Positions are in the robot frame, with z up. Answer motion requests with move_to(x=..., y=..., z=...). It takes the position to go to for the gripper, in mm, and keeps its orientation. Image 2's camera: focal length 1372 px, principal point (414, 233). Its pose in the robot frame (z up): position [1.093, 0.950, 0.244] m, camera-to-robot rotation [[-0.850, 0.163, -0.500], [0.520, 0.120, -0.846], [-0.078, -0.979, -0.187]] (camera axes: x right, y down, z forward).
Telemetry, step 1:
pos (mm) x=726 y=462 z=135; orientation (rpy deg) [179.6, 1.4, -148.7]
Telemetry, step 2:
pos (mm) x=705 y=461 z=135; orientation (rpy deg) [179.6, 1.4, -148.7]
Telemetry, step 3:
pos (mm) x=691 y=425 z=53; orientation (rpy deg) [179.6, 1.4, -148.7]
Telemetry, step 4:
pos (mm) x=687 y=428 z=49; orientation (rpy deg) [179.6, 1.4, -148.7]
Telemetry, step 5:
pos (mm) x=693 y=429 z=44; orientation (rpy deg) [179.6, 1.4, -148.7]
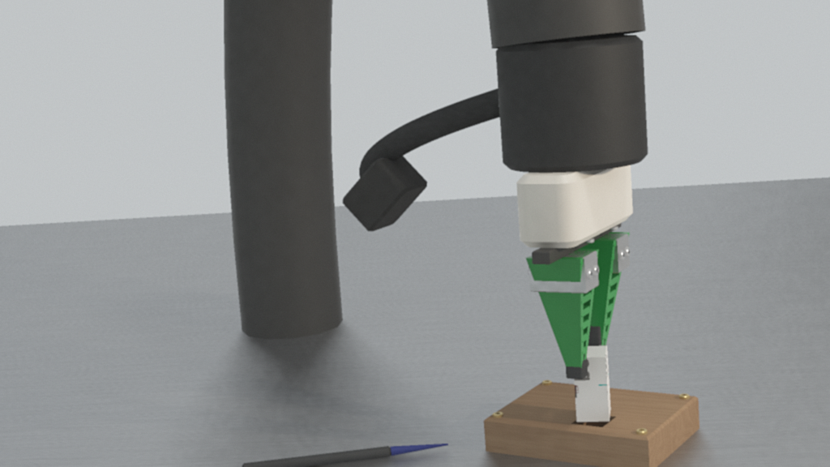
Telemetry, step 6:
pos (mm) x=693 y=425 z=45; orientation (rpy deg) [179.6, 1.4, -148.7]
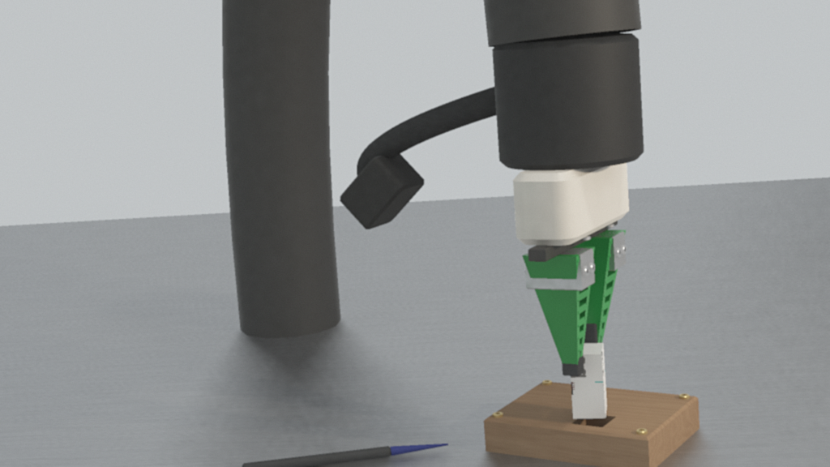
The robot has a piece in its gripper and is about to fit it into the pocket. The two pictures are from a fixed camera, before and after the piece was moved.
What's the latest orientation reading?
[179.6, 1.4, -148.7]
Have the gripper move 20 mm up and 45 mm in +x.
move_to(x=738, y=425, z=65)
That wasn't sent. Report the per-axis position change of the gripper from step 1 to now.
x=-33 y=-37 z=-90
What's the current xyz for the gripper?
x=693 y=425 z=45
